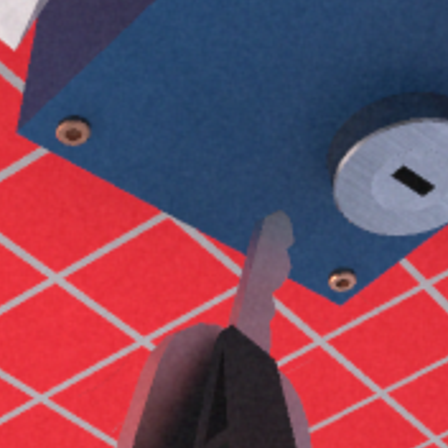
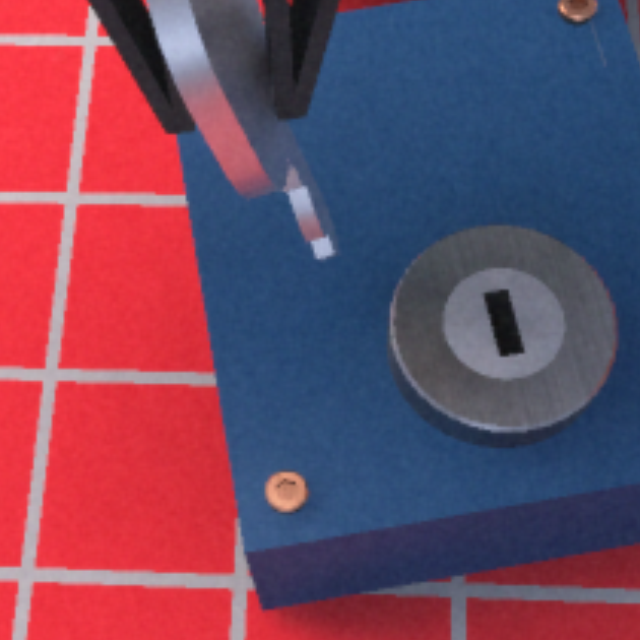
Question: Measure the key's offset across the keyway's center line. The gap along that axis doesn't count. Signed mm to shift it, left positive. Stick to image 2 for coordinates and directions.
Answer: -19.5 mm
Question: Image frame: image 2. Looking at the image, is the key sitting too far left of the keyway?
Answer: Yes
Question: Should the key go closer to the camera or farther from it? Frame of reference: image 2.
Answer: Closer
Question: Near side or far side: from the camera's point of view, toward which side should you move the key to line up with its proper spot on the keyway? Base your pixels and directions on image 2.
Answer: Near side
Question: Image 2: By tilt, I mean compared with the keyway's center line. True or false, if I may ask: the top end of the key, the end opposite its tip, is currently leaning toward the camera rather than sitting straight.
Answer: False
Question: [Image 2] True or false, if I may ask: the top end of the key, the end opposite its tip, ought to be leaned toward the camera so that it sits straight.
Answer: True
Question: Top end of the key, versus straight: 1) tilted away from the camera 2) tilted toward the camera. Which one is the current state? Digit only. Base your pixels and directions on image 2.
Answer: 1
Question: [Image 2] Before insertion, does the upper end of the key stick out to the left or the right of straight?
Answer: left
